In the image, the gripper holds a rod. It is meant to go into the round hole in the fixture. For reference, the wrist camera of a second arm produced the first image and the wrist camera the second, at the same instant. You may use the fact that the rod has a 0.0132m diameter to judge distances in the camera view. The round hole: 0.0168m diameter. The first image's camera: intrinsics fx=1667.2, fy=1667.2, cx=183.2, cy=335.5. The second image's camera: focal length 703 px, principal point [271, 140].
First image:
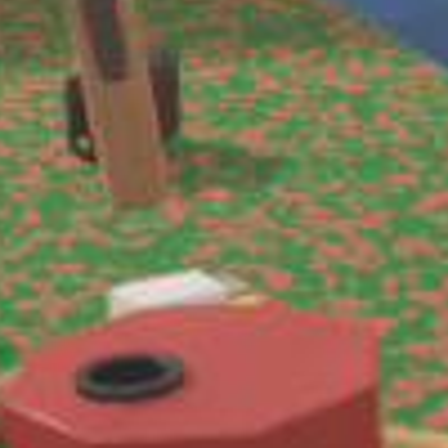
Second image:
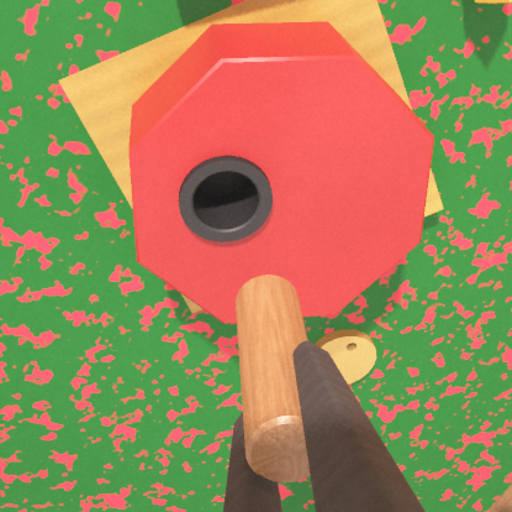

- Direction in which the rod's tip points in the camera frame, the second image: [-0.09, -0.34, 0.93]
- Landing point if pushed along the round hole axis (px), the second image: [246, 212]
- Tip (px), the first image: [140, 201]
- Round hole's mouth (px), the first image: [128, 370]
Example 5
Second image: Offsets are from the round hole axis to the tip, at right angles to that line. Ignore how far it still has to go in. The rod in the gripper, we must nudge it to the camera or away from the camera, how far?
To the camera, 4.1 mm.
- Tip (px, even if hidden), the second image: [266, 300]
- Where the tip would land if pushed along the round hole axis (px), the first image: [157, 367]
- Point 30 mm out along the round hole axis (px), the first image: [114, 233]
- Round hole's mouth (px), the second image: [226, 202]
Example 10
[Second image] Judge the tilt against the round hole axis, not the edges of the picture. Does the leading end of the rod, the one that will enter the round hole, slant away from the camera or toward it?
away
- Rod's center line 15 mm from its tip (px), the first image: [125, 130]
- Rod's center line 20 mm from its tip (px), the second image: [275, 360]
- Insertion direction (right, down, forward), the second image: [-0.15, -0.42, 0.89]
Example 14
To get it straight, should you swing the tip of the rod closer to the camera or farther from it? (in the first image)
farther
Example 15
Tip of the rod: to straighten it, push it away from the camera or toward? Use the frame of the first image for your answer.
Away
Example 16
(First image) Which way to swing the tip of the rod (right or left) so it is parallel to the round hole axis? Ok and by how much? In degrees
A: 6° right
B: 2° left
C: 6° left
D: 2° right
C
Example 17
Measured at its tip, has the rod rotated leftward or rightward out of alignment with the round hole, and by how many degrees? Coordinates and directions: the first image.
Rightward, 6°
